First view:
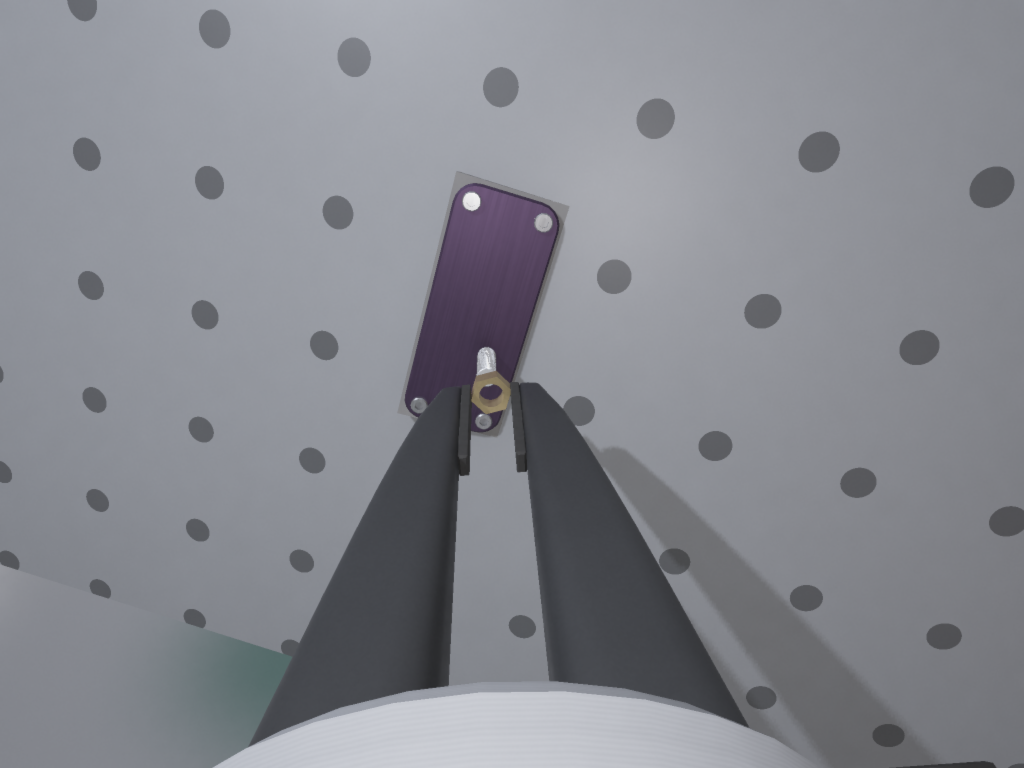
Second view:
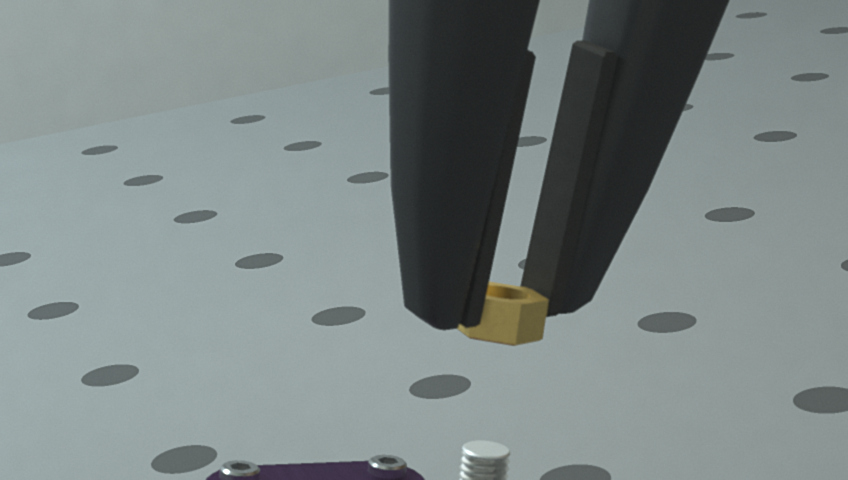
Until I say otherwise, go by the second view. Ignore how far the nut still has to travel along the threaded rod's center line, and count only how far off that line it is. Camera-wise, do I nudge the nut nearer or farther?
nearer
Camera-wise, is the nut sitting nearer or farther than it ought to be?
farther
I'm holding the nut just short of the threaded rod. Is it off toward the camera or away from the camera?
It's off away from the camera.
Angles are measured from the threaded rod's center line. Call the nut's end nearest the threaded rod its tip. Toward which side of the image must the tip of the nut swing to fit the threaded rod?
Right
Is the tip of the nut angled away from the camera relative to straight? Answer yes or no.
no
